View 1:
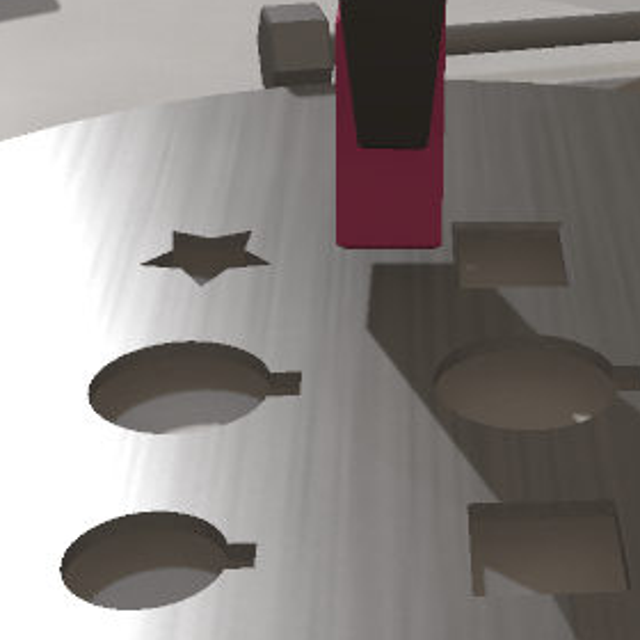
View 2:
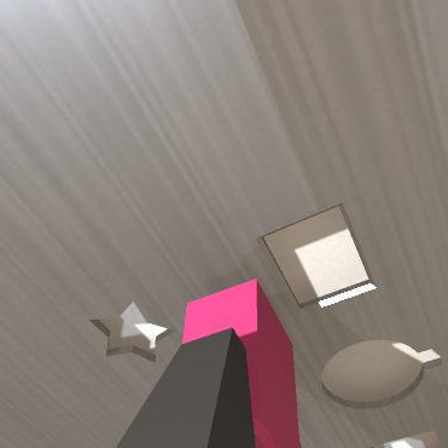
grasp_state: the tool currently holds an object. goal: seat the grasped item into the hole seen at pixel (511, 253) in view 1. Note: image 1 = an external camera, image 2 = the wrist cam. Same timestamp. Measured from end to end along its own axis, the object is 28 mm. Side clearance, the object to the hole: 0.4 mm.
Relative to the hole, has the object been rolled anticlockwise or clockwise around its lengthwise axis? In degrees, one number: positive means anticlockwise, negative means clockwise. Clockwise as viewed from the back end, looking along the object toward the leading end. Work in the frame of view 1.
-2

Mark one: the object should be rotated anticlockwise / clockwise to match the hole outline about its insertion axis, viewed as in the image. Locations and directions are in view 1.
anticlockwise

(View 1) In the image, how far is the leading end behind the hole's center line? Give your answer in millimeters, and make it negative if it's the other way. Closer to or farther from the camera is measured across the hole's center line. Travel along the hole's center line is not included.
-2

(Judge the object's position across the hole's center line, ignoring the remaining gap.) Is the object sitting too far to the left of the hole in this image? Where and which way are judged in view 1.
Yes

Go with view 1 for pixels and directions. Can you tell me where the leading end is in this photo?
(391, 223)

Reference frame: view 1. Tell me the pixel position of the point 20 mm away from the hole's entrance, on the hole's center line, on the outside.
(516, 100)

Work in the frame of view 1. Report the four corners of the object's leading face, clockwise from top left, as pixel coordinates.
(351, 198), (434, 199), (433, 249), (345, 248)

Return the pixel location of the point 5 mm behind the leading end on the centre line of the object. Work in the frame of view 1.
(391, 184)

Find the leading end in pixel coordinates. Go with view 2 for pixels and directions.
(241, 320)

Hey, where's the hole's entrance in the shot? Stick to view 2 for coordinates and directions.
(318, 264)

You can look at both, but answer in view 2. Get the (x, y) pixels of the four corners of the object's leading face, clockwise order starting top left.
(195, 301), (253, 281), (285, 338), (231, 355)

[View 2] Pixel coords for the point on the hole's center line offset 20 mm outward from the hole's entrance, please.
(330, 353)

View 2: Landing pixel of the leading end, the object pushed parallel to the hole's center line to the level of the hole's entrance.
(242, 301)

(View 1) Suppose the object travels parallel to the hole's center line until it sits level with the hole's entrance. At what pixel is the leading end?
(391, 260)
